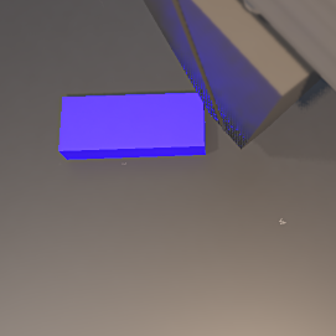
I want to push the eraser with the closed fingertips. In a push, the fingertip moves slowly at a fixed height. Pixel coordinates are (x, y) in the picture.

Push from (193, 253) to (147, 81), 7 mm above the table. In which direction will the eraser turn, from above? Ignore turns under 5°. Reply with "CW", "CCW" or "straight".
CCW
